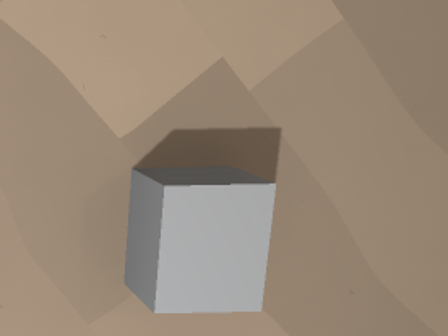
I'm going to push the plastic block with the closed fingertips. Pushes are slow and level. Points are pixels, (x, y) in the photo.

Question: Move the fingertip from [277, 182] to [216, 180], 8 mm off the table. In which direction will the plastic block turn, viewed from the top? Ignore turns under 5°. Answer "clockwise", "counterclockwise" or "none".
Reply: counterclockwise
